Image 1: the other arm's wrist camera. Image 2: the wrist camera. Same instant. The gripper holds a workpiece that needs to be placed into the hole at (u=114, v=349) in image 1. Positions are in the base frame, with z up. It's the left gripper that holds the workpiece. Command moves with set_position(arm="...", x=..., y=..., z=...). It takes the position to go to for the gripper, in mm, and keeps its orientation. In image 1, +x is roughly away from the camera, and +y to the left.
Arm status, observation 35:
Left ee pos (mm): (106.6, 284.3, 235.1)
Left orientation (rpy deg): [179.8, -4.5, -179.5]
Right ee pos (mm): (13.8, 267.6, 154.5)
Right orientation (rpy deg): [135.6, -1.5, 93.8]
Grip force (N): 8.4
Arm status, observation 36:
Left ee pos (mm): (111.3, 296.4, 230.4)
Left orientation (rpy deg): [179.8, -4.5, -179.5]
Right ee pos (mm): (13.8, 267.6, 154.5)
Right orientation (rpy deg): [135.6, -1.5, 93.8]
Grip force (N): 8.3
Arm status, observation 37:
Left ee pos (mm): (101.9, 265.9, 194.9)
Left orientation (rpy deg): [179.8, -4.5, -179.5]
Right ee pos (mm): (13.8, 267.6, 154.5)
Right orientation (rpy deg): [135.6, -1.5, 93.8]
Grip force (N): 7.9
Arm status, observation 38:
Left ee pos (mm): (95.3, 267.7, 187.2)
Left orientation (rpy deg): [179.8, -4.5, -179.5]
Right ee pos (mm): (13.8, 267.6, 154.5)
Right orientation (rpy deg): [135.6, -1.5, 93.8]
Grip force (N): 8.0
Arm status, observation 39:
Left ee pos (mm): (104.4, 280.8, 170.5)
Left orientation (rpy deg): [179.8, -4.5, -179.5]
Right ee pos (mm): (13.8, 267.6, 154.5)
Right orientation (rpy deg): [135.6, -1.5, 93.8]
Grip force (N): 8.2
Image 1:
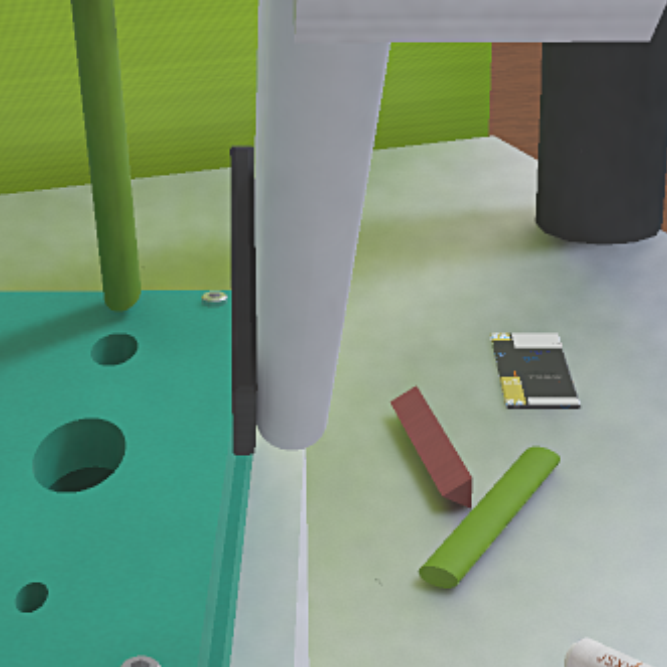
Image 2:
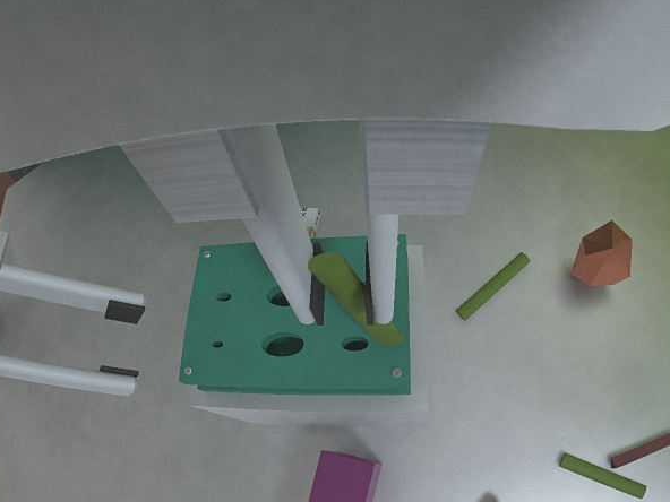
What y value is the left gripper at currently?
280.8

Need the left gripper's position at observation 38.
(95.3, 267.7, 187.2)

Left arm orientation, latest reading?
[179.8, -4.5, -179.5]

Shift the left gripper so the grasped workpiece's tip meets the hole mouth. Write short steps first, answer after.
Now at (104.4, 280.8, 170.5)
Move by (-16.1, -0.7, -2.7)
x: 104.4 - 16.1 = 88.3
y: 280.8 - 0.7 = 280.1
z: 170.5 - 2.7 = 167.8
Final answer: set_position(arm="left", x=88.3, y=280.1, z=167.8)
